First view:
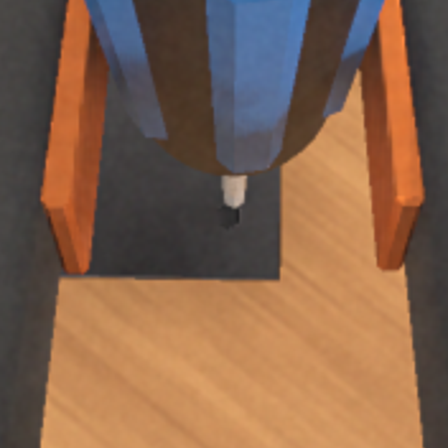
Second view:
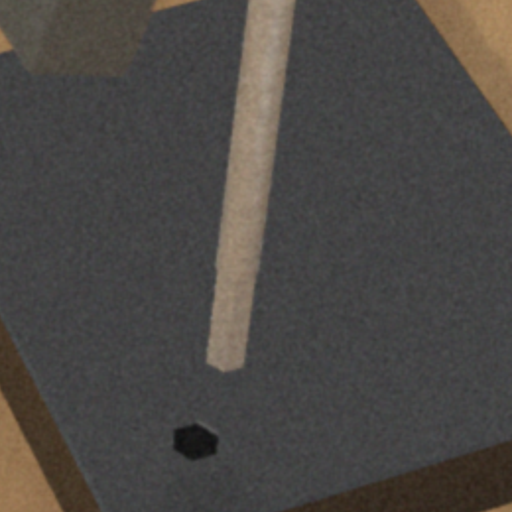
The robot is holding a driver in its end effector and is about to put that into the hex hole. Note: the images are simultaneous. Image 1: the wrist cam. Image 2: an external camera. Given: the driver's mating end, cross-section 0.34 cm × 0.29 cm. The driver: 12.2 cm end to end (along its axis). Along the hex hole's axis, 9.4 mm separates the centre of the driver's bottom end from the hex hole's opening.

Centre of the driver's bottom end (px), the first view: (234, 197)
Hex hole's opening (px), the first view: (228, 215)
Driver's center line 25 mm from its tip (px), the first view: (234, 165)
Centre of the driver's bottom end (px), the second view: (225, 359)
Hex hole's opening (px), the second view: (194, 440)
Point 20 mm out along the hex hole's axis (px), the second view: (211, 281)
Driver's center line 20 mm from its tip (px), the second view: (249, 169)
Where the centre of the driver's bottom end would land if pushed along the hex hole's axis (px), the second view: (217, 432)
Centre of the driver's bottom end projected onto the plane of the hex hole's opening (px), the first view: (228, 202)
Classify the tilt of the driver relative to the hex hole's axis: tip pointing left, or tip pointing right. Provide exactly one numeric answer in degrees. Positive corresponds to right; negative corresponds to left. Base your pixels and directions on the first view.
6
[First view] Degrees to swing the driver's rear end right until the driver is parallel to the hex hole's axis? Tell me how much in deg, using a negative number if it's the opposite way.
6
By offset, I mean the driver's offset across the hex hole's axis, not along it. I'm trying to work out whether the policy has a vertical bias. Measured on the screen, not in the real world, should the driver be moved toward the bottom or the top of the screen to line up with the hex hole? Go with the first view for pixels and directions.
Bottom
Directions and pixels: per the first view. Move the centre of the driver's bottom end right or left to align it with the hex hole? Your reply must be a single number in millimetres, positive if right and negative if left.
0
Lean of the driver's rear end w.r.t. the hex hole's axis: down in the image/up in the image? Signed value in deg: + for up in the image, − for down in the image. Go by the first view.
5
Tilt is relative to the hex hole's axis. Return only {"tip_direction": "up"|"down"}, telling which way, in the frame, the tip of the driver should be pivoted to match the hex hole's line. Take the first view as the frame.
{"tip_direction": "up"}
